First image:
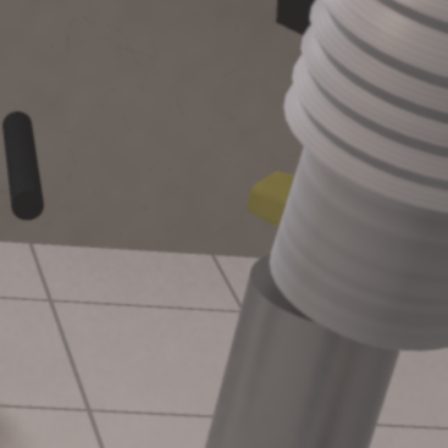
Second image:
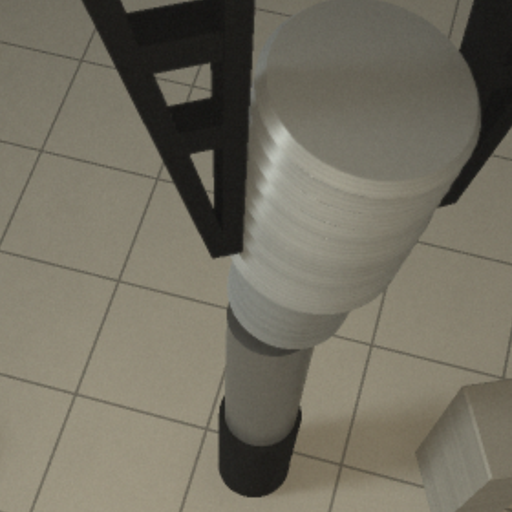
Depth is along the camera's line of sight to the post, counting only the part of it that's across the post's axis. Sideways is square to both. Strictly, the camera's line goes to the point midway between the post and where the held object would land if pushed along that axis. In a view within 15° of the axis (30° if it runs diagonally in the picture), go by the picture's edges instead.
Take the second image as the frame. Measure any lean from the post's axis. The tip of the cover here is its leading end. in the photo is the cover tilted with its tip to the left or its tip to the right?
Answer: left
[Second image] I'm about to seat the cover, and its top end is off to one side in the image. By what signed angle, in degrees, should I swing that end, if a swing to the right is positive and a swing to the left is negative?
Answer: -7.4°
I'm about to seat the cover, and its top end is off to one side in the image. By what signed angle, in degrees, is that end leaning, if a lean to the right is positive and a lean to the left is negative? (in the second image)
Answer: 7.4°
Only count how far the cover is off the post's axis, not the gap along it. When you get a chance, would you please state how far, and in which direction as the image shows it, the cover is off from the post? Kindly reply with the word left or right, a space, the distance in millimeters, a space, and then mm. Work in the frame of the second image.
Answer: right 2.3 mm
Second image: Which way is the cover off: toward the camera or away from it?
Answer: Away from the camera, 4.2 mm.
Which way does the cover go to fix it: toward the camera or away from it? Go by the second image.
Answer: Toward the camera, 4.2 mm.
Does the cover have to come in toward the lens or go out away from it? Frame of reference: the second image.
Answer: in
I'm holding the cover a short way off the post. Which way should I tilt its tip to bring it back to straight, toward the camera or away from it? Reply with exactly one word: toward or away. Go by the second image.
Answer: toward
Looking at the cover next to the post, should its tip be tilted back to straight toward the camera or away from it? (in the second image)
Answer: Its tip should be tilted back toward the camera.
